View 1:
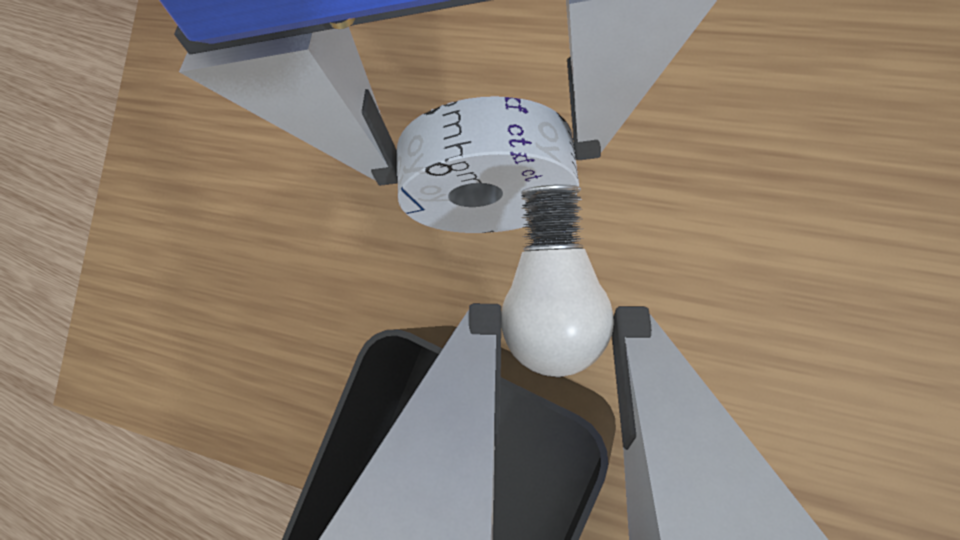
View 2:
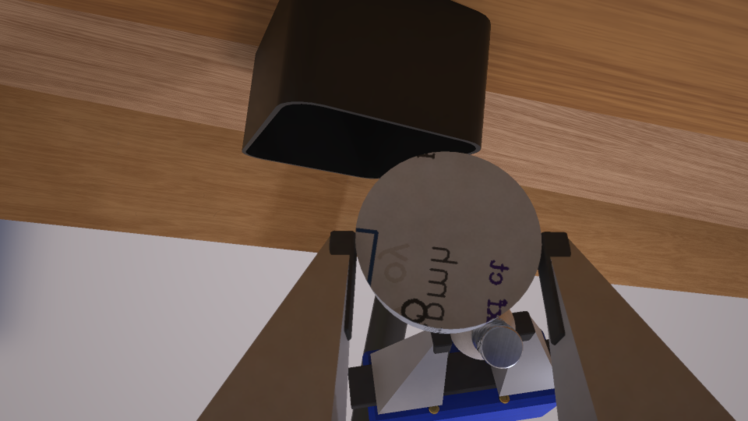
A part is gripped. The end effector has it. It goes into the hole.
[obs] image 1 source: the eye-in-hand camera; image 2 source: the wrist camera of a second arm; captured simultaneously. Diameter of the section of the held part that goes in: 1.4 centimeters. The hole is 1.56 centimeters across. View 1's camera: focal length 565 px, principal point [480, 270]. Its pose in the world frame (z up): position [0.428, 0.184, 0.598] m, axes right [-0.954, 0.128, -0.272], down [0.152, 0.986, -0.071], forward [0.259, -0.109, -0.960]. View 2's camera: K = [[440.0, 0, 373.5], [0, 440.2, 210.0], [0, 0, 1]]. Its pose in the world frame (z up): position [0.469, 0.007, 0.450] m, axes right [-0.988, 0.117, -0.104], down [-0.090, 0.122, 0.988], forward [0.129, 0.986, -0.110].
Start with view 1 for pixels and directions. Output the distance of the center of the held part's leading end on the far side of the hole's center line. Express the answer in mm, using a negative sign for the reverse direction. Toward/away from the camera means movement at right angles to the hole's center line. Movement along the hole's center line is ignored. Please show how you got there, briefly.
View 1: leading end at [550, 188], hole at [475, 195]
View 2: leading end at [502, 347], hole at [433, 260]
Let g be the gap along the axis, d the offset away from view 1's camera, and s the offset to the right in view 1
s ≈ 18.9 mm
In view 1 it looks -0.4 mm out along the axis: 0.9 g + 0.44 d - 0.03 s = -0.4
In view 2 it looks 23.5 mm out along the axis: 0.23 g - 0.94 d - 0.26 s = 23.5
Solving: g = 13.4 mm, d = -27.0 mm
=> -27.0
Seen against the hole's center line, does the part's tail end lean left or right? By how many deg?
Left, 3°
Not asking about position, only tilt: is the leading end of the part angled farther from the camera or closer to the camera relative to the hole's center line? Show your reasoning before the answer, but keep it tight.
If it were straight, the part would be seen about 64° from end-on
It's seen about 83° from end-on
Its tail end leans 83 - 64 = 19° farther from the camera, so its leading end points closer to the camera
=> Closer
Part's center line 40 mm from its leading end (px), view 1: [558, 365]
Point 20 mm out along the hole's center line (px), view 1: [480, 262]
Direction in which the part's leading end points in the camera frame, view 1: [-0.04, -1.00, -0.01]
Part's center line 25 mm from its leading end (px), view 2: [483, 328]
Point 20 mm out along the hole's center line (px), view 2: [431, 273]
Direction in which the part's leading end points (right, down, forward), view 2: [-0.02, -0.02, -1.00]
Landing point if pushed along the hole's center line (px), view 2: [510, 345]
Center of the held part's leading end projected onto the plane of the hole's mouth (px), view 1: [544, 137]
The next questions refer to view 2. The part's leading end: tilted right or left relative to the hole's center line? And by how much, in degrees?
Right, 4°
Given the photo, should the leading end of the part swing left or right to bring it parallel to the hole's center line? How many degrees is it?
Left, 4°
